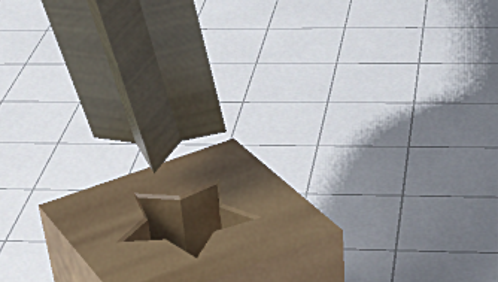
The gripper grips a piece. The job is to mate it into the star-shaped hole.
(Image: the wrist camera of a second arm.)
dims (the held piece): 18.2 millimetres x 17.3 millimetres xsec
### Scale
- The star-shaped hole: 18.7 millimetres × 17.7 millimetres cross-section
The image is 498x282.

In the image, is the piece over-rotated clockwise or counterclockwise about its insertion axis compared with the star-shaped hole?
clockwise
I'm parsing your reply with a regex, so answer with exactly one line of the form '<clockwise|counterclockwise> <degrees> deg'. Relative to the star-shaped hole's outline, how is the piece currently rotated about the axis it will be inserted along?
clockwise 18 deg
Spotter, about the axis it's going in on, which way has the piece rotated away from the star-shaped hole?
Clockwise
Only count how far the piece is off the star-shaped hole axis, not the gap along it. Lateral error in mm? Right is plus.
-1 mm
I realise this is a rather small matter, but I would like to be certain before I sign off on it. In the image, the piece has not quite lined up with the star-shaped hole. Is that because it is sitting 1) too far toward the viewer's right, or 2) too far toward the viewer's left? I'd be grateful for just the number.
2
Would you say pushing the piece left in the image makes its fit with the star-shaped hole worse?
Yes
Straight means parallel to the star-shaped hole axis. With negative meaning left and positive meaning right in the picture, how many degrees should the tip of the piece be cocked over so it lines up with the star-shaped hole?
-7°
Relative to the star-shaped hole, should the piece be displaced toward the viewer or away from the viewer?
Toward the viewer
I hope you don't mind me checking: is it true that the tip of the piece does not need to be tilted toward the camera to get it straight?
No
